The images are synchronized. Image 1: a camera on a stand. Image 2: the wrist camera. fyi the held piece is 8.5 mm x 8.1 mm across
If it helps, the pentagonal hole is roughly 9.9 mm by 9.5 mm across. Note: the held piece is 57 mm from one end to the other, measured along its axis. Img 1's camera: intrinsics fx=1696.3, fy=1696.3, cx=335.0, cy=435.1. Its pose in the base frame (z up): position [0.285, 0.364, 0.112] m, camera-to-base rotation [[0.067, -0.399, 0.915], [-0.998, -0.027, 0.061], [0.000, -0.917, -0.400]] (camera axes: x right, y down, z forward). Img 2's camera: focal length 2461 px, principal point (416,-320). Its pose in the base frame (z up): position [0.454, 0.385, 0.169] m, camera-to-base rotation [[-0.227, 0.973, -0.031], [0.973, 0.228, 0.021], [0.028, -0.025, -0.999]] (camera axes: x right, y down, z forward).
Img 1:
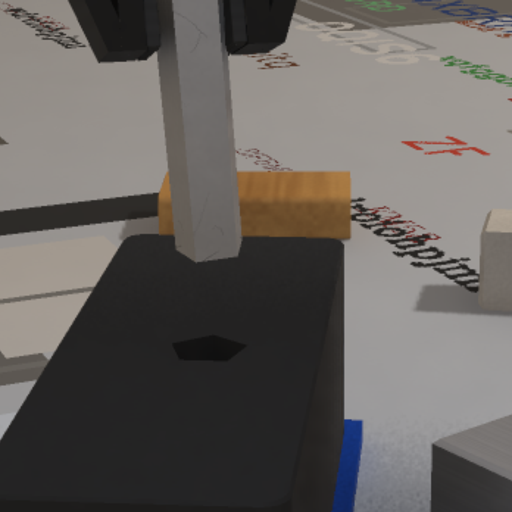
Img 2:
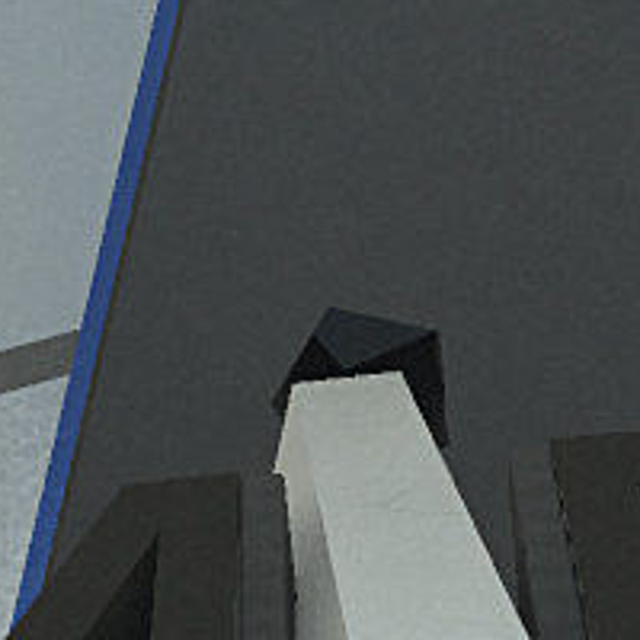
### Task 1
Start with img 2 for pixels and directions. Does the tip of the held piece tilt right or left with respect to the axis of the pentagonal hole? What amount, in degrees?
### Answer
3° left

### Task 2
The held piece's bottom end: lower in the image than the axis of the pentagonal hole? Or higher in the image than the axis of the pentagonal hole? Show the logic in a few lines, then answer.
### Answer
Tip at (353,453), pentagonal hole at (366,395)
Gap along the axis ≈ 13.6 mm
Pushed straight in, it lands at (353,380)
Its miss has a component of 15.2 px up in the image
Scale that way ≈ 18.67 px/mm
Offset = 15.2 / 18.67 = 0.8 mm
=> higher

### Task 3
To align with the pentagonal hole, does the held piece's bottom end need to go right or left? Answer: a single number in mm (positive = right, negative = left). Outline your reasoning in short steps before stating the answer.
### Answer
Tip at (353,453), pentagonal hole at (366,395)
Gap along the axis ≈ 13.6 mm
Pushed straight in, it lands at (353,380)
Its miss has a component of 13.4 px left
Scale that way ≈ 18.55 px/mm
Offset = 13.4 / 18.55 = 0.7 mm
=> 0.7

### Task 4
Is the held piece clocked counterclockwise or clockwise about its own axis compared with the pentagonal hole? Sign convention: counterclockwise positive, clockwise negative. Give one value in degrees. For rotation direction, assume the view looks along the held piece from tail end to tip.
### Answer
19

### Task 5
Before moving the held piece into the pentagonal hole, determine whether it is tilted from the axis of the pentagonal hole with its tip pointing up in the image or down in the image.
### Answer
down

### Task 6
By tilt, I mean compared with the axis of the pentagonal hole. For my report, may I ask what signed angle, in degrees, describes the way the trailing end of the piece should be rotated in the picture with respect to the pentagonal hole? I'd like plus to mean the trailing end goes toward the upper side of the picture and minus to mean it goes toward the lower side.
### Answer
-5°
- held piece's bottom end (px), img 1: (211,248)
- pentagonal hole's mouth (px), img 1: (208,348)
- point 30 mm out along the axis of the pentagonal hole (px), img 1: (200,117)
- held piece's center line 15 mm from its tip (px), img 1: (201,133)
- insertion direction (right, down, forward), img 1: [0.00, 0.92, 0.40]
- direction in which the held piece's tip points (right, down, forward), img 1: [0.04, 0.87, 0.48]
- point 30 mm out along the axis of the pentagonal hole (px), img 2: (372,586)
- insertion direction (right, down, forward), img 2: [-0.03, 0.03, 1.00]
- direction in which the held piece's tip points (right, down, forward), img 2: [-0.09, 0.11, 0.99]
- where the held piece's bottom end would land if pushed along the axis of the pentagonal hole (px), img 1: (214,350)
